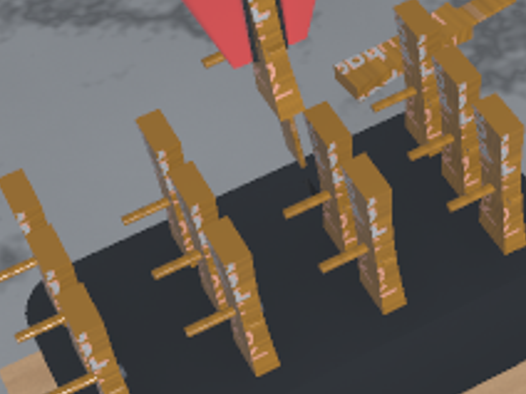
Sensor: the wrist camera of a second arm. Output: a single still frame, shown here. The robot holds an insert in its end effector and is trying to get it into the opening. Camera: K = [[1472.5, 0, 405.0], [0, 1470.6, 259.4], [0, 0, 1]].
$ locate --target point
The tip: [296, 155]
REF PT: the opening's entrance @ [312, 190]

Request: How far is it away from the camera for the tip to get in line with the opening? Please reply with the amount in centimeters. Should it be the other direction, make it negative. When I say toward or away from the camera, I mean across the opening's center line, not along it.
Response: 1.2
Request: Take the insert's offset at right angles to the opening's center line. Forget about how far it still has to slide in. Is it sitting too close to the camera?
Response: Yes
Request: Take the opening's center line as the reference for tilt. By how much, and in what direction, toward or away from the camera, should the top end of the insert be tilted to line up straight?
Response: 1.6° toward the camera
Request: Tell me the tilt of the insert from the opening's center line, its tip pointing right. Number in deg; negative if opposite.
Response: 2.5
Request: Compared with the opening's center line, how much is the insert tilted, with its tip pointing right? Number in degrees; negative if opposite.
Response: 2.5
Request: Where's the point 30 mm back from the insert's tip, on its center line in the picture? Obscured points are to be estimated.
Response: [261, 25]
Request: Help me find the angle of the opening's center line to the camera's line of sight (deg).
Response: 41.2 deg
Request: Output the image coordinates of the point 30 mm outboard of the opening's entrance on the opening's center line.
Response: [291, 78]
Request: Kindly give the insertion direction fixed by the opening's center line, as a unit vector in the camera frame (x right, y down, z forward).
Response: [0.08, 0.61, 0.79]
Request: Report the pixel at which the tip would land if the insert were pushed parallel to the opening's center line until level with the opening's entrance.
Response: [313, 239]
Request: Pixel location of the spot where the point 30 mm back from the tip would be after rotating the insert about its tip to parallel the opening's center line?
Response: [270, 27]
